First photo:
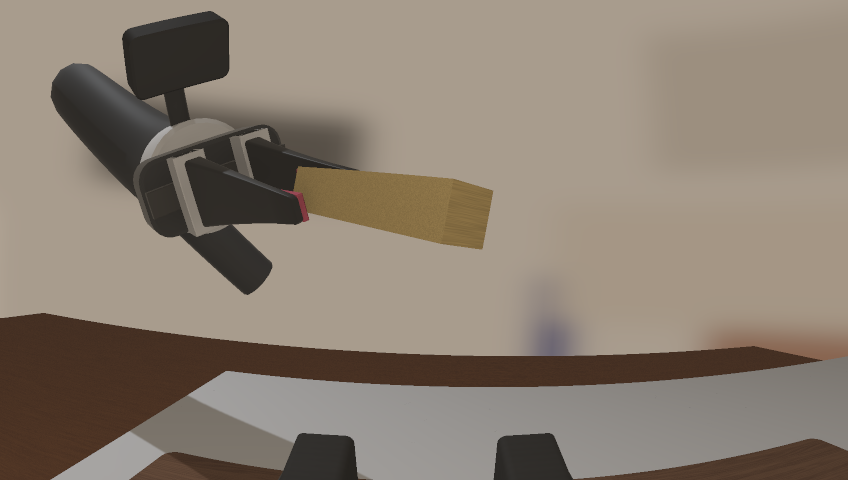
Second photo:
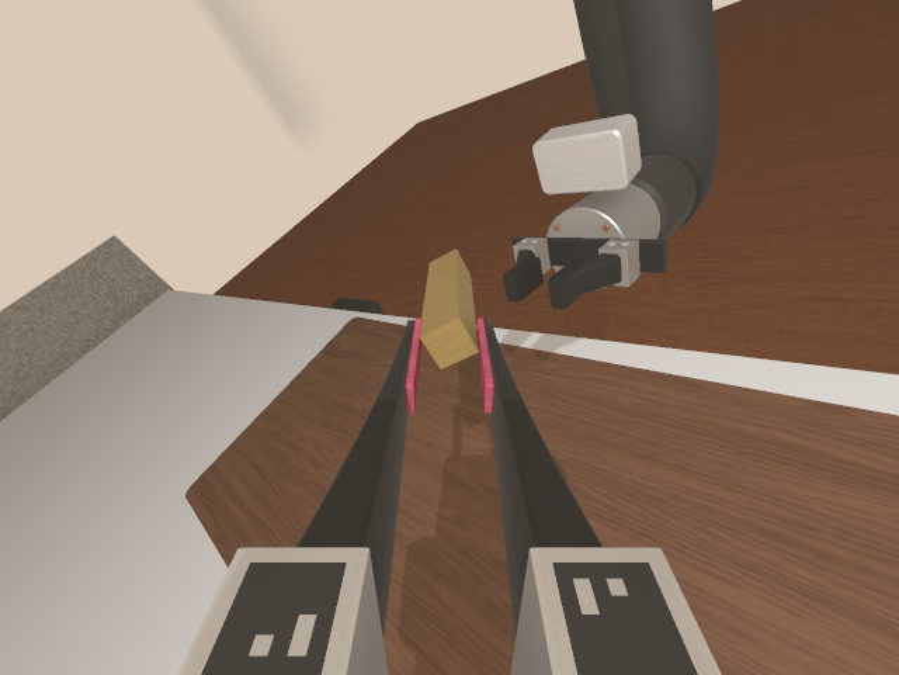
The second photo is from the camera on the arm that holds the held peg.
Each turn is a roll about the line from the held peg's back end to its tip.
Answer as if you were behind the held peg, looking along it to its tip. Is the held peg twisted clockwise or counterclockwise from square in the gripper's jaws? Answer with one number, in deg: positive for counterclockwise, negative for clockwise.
28
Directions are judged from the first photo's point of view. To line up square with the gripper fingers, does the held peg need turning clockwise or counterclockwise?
Counterclockwise
